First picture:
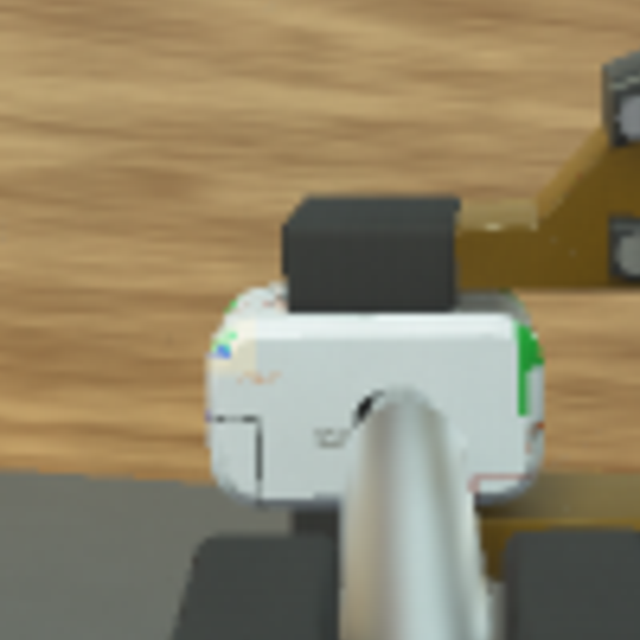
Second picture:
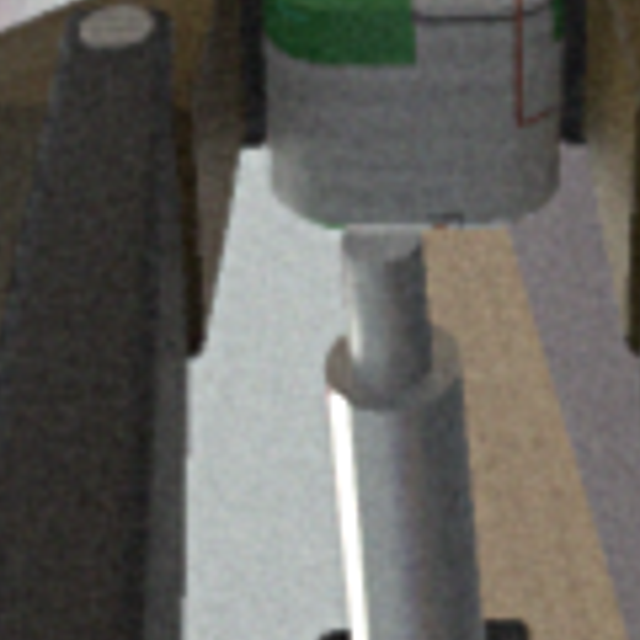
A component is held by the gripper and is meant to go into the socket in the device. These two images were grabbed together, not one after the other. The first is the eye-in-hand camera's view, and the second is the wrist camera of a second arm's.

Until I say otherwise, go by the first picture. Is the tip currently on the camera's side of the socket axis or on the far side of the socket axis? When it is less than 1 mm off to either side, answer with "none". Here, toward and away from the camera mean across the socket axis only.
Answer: Camera's side
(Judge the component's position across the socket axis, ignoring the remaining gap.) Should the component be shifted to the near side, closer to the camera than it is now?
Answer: No
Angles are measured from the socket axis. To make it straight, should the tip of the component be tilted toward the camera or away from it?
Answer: The tip should be tilted 4.3° away from the camera.
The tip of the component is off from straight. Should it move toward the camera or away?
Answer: away
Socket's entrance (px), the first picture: (387, 423)
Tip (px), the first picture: (402, 416)
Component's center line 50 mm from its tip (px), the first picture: (416, 634)
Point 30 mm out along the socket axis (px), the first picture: (386, 509)
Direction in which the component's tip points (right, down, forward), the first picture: [-0.07, -0.28, 0.96]
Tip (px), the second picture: (380, 237)
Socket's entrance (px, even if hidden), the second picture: (423, 114)
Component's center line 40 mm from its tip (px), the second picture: (417, 626)
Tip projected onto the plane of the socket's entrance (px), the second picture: (379, 125)
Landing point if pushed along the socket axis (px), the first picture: (401, 390)
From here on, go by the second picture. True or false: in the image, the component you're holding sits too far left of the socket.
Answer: True
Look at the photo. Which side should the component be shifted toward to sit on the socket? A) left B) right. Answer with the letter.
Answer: B
